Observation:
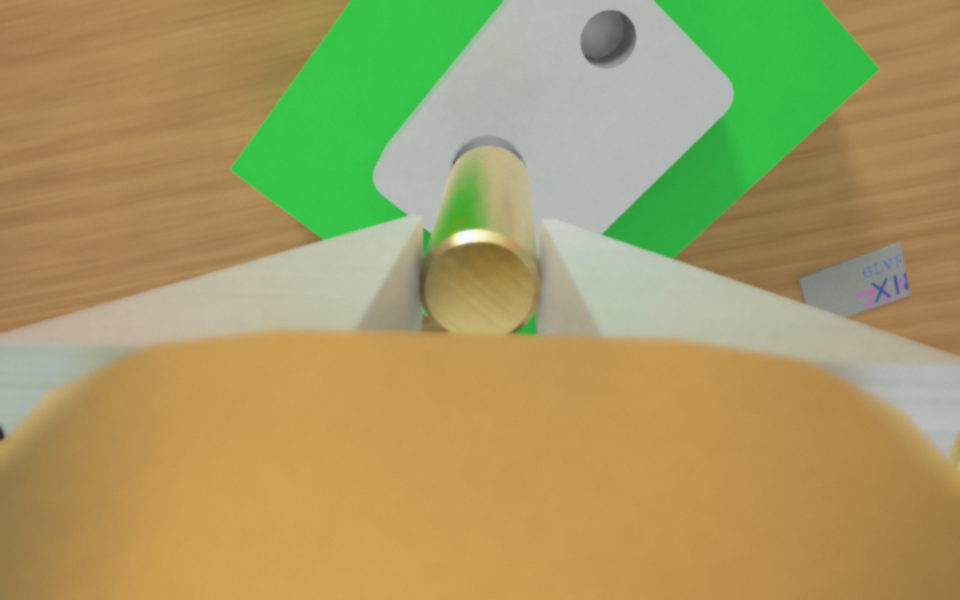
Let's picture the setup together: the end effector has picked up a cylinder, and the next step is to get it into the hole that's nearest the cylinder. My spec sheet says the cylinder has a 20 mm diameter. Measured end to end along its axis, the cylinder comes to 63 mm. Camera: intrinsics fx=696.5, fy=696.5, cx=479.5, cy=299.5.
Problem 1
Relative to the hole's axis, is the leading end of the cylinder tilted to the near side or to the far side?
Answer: far side
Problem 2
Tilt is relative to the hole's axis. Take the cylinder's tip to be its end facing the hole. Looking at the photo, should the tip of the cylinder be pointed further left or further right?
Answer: It should be pointed further left.
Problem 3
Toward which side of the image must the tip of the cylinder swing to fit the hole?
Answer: Left
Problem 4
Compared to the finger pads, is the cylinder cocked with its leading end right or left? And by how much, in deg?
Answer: right, 2°
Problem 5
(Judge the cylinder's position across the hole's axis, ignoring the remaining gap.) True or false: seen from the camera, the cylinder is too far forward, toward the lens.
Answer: True
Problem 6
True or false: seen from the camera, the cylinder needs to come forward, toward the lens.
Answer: False
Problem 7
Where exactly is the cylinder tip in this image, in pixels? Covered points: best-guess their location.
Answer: [489, 186]
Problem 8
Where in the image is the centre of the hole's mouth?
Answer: [487, 174]
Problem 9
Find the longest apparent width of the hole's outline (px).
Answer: 73 px
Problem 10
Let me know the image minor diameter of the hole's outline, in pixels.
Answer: 70 px
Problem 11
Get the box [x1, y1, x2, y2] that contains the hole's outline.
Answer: [451, 138, 523, 208]
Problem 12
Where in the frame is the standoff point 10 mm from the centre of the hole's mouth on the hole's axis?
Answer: [487, 184]
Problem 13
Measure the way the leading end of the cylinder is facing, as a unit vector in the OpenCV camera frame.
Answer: [0.04, -0.42, 0.91]
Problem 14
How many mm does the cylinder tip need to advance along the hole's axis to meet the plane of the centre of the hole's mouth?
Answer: 38 mm
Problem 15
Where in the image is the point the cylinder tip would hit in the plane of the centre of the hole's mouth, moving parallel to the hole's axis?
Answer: [488, 144]
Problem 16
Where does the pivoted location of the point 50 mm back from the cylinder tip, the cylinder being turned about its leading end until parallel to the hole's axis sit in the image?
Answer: [489, 274]
